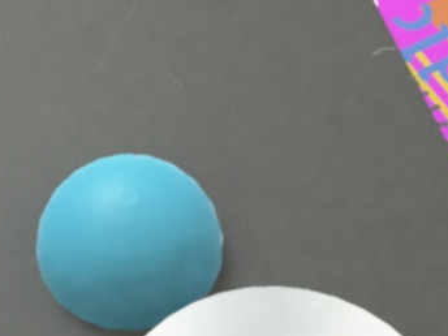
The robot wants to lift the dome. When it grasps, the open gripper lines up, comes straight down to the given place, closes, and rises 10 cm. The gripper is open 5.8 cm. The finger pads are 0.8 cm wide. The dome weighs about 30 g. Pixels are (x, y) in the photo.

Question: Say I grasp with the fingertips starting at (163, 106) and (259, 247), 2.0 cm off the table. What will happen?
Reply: The fingers miss it, and close on air.
